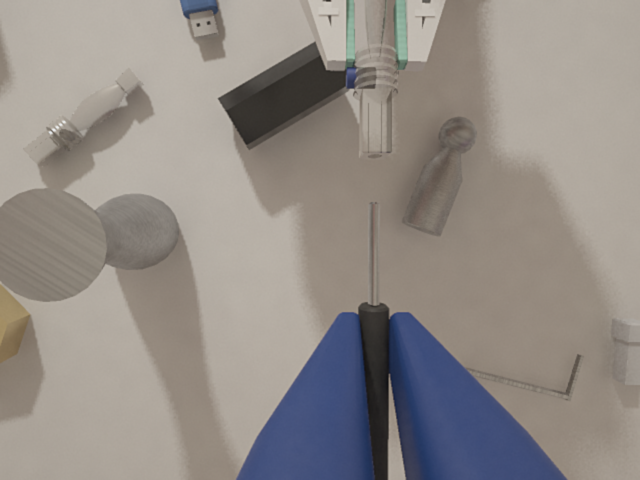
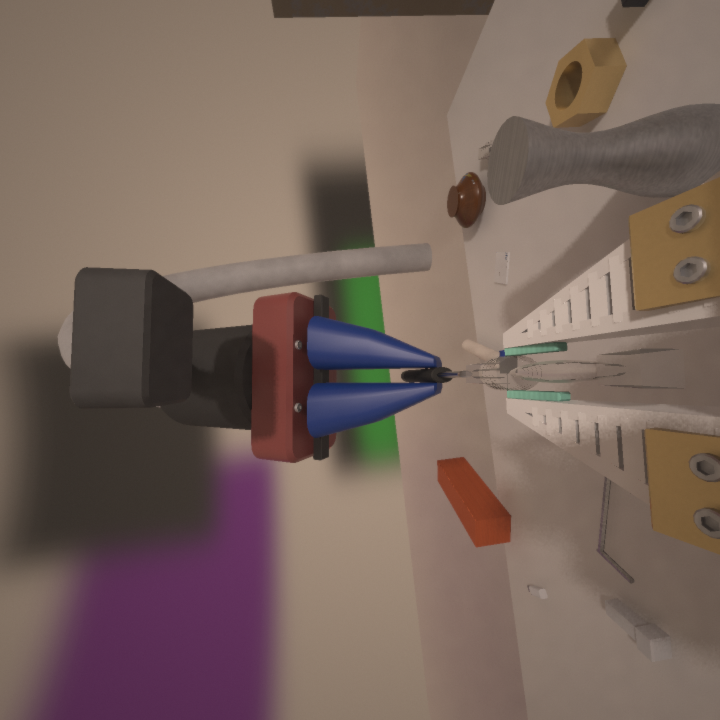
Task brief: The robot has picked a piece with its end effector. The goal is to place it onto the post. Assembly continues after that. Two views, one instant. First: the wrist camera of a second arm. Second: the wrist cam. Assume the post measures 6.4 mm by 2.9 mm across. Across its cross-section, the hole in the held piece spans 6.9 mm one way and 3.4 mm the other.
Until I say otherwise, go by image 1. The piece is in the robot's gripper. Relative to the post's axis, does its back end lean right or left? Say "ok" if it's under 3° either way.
ok
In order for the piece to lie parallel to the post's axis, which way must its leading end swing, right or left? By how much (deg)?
0°
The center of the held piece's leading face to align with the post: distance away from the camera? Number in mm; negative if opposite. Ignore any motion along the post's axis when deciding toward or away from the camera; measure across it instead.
0
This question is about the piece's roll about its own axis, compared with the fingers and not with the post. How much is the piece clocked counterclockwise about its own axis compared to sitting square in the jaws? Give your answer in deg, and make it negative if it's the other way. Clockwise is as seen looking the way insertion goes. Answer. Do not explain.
-1
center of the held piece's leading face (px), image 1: (374, 156)
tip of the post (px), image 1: (374, 202)
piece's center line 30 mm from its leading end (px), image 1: (375, 33)
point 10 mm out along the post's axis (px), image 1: (374, 162)
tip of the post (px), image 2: (465, 374)
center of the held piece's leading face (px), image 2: (479, 374)
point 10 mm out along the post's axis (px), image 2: (477, 373)
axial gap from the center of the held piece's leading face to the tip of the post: 11 mm
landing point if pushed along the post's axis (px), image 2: (465, 374)
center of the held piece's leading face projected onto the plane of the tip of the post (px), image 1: (374, 202)
